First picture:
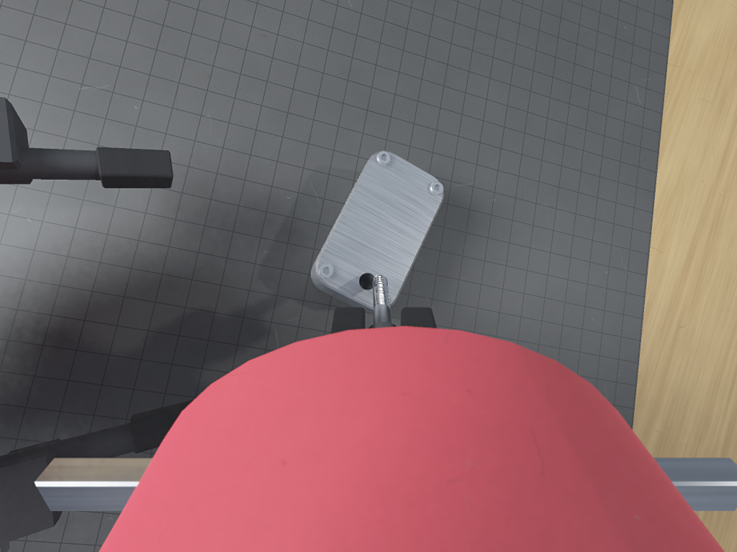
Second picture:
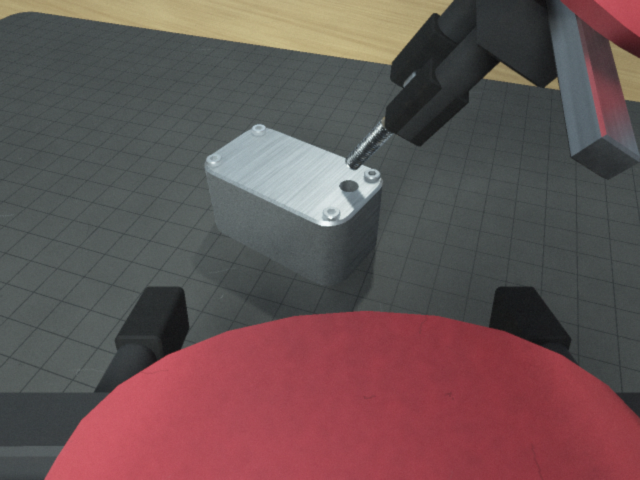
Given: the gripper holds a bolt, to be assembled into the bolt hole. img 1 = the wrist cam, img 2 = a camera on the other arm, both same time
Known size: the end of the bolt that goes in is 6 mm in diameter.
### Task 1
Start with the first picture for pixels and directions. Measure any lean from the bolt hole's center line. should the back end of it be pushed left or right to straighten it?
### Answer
right
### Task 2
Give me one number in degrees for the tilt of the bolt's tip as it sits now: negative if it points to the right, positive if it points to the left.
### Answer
-10°
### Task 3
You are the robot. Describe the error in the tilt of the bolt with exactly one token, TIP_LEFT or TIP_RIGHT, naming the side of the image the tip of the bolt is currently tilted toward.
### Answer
TIP_RIGHT
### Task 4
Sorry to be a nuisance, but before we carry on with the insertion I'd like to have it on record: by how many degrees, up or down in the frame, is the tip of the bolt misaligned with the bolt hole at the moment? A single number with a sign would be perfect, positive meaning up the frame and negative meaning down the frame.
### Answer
+31°
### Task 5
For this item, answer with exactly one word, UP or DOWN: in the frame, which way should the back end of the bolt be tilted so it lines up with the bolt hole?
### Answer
UP
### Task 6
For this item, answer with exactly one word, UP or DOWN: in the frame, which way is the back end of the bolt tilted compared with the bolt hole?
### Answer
DOWN
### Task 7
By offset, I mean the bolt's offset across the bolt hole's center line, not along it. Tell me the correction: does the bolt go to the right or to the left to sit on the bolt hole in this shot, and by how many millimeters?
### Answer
To the left, 3.6 millimeters
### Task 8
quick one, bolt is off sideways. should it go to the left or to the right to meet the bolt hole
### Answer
to the left
